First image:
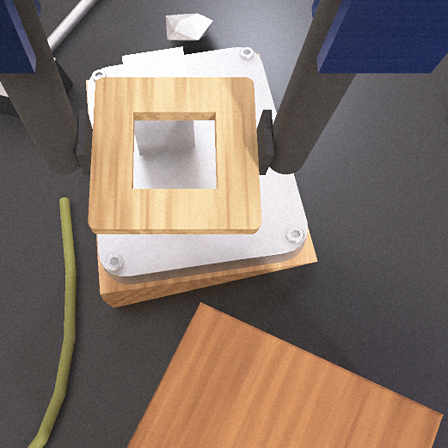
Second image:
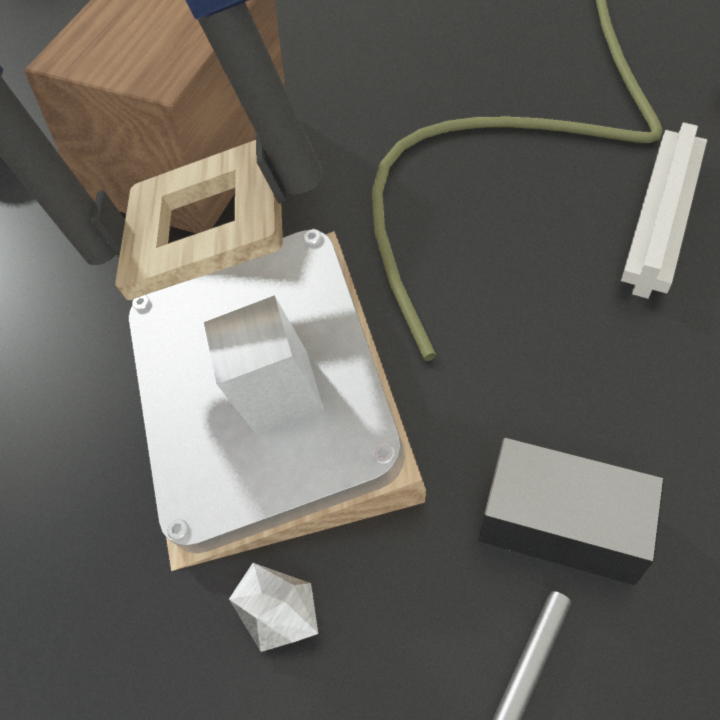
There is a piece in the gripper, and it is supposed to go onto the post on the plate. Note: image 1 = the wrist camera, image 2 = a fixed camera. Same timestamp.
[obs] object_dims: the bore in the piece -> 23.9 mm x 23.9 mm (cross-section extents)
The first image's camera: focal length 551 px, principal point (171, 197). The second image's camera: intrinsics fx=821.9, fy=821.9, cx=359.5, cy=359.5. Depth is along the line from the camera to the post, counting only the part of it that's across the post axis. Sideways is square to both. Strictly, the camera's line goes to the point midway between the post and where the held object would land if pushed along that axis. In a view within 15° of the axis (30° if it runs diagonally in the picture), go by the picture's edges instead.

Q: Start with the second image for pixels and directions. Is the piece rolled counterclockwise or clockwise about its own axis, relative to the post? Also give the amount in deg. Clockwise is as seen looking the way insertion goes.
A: 8 degrees clockwise
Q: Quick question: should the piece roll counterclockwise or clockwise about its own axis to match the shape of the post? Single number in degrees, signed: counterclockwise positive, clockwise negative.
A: +8
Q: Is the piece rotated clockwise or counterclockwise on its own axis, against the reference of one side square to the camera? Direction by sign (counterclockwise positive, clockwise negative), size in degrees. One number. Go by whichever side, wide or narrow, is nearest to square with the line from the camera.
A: -21
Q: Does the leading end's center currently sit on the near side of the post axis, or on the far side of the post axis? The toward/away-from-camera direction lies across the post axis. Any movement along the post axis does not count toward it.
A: far side
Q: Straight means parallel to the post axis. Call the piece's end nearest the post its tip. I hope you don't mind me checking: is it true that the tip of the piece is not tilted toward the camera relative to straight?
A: No
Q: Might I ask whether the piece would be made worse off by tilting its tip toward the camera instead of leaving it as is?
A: Yes
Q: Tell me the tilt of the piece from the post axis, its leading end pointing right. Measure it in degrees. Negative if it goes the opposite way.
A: +1
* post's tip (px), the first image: (155, 74)
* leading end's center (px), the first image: (174, 157)
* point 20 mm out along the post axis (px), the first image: (148, 29)
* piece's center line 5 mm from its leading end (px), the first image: (174, 150)
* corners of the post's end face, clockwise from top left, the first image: (122, 55), (182, 46), (191, 93), (127, 103)
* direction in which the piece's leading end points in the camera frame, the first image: [0.00, 0.33, 0.94]
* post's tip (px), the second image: (246, 338)
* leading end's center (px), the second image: (205, 222)
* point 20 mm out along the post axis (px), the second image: (218, 297)
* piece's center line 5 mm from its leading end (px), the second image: (197, 209)
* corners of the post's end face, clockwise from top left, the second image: (203, 322), (274, 294), (291, 356), (216, 384)
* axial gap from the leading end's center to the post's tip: 6.9 mm
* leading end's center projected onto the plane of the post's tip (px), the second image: (214, 237)
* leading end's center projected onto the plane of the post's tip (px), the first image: (176, 169)
